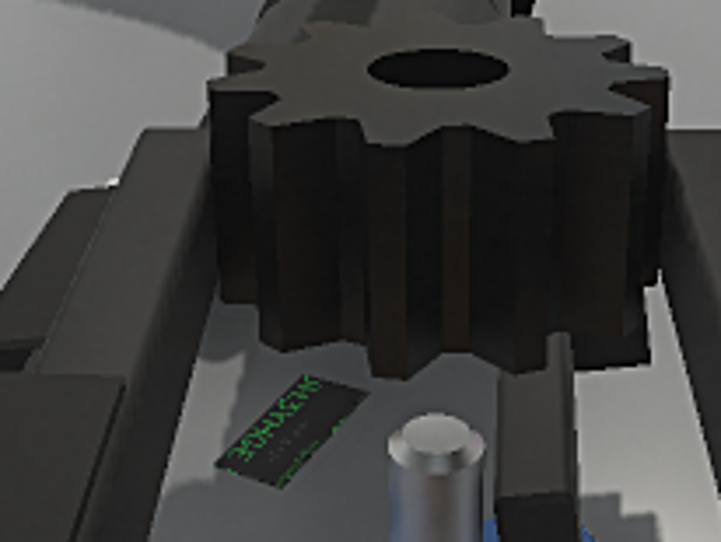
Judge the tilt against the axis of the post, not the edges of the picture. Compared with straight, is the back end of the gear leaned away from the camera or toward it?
Away from the camera
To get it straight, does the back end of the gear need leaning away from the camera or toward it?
Toward the camera
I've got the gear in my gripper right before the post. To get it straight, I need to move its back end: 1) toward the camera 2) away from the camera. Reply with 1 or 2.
1
